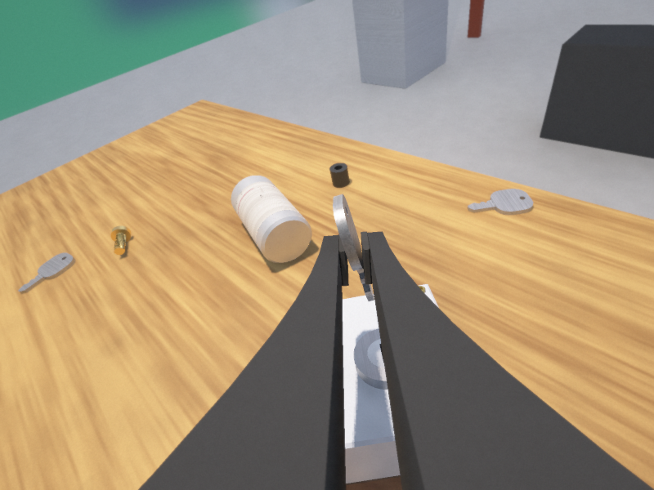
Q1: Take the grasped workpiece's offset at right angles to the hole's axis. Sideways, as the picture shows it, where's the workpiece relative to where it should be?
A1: Too far left
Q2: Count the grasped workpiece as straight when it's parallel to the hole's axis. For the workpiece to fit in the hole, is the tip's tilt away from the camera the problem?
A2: No
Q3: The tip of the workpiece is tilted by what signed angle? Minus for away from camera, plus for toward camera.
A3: +8°
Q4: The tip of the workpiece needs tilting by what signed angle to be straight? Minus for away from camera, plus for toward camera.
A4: -8°
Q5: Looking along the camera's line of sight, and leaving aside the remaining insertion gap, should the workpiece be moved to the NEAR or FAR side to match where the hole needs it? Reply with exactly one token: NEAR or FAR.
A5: NEAR
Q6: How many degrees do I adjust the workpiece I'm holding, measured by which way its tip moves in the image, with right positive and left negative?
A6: -8°
